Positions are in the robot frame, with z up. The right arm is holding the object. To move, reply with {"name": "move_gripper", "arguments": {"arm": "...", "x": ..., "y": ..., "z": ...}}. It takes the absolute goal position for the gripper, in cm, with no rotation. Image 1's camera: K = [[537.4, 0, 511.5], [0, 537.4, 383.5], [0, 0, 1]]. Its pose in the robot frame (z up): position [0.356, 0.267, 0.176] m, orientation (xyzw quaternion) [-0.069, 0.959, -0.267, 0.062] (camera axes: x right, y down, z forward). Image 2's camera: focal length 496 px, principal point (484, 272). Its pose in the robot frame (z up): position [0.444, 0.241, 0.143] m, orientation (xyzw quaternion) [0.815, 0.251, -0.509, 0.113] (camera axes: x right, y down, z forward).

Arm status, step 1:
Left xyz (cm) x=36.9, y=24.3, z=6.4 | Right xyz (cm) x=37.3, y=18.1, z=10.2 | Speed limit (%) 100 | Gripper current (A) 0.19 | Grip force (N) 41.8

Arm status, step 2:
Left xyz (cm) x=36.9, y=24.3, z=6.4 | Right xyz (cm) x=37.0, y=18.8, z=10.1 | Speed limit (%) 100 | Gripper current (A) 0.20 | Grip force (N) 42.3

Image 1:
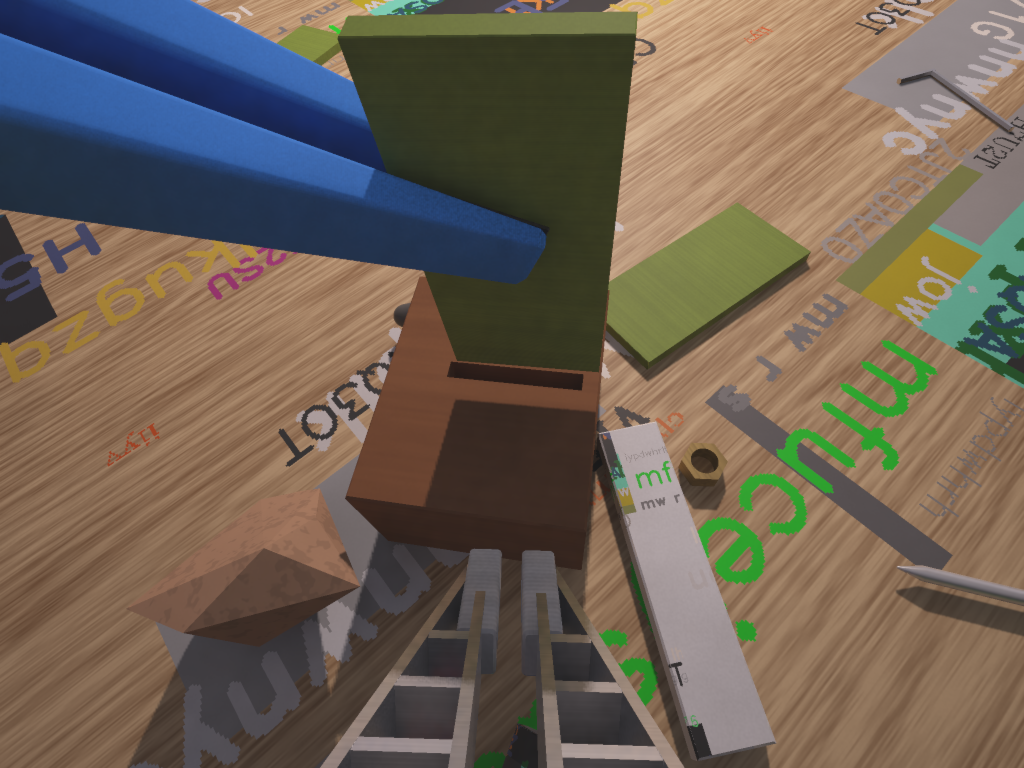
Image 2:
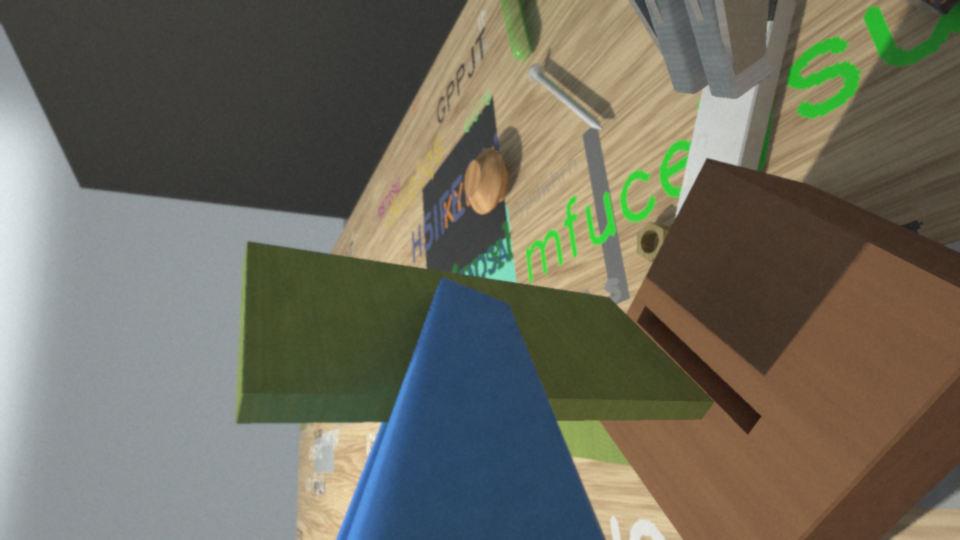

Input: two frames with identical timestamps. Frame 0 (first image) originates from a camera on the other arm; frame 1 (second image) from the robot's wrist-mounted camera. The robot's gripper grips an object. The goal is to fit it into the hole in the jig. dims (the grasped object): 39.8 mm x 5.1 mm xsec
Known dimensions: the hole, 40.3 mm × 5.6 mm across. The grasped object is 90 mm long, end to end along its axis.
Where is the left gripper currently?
x=36.9, y=24.3, z=6.4

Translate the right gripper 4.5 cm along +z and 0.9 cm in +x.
{"name": "move_gripper", "arguments": {"arm": "right", "x": 37.9, "y": 18.8, "z": 14.6}}

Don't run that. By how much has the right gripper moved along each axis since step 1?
x=-0.3, y=0.7, z=-0.1

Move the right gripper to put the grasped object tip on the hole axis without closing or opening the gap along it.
{"name": "move_gripper", "arguments": {"arm": "right", "x": 37.5, "y": 18.8, "z": 10.1}}
